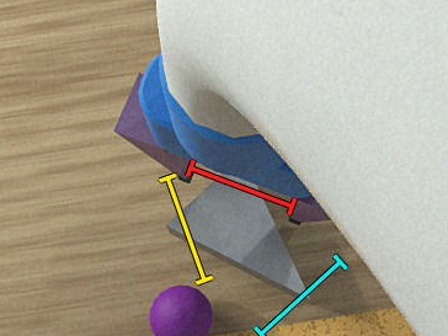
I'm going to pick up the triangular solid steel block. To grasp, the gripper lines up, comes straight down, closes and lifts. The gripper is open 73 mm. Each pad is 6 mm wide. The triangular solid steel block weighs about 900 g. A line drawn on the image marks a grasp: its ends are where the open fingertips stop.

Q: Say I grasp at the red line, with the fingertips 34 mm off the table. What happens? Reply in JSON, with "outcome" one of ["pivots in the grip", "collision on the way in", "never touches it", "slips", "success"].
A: {"outcome": "never touches it"}
